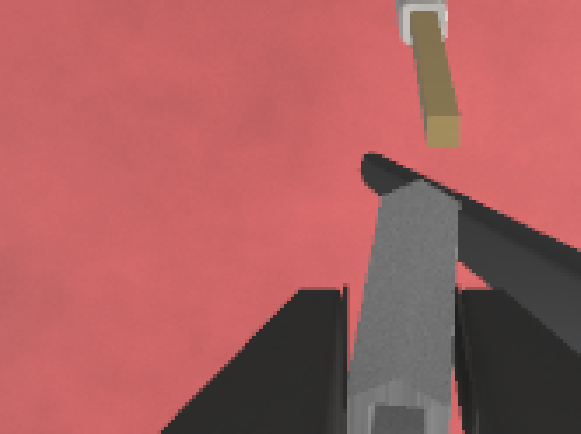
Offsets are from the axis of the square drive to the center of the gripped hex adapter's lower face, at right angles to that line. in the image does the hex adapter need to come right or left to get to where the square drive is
right

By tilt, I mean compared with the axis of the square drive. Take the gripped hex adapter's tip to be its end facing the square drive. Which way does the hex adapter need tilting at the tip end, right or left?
Left

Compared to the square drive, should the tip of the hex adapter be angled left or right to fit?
Left.
